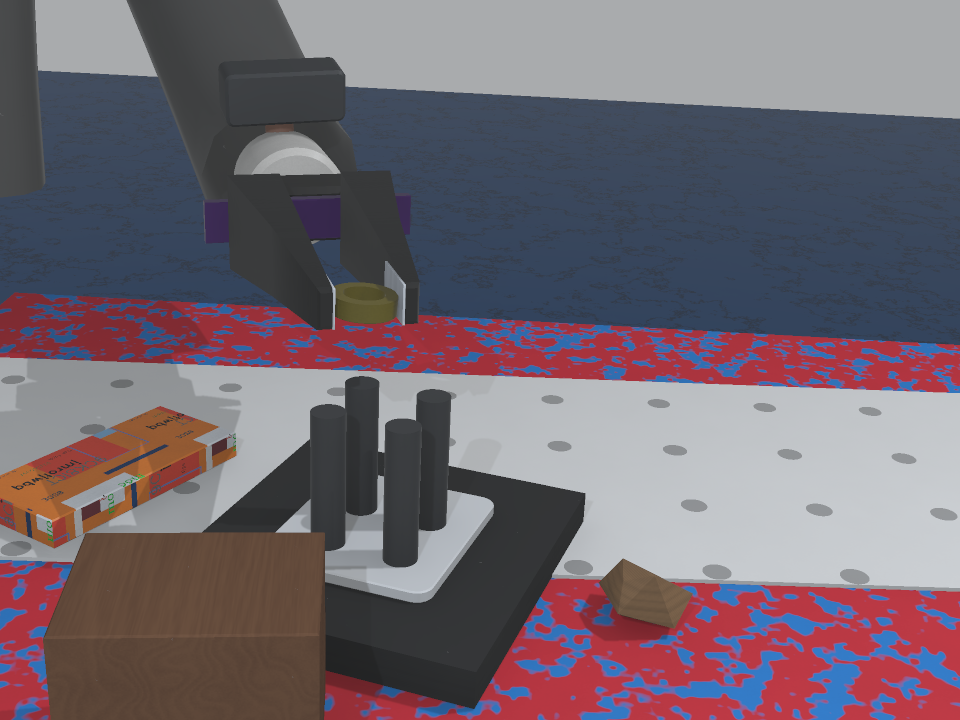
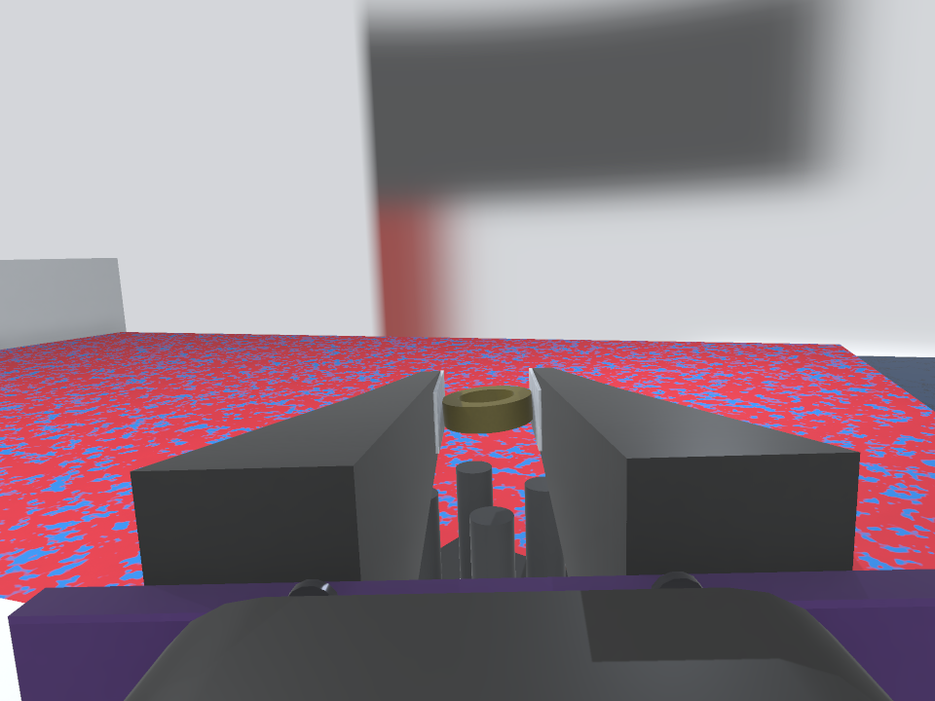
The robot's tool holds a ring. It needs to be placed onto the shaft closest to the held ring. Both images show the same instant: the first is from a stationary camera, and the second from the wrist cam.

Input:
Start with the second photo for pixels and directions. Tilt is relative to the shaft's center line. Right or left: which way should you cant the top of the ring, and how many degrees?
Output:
Right, 3.7 degrees
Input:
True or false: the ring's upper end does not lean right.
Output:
true
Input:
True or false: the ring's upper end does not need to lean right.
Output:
false
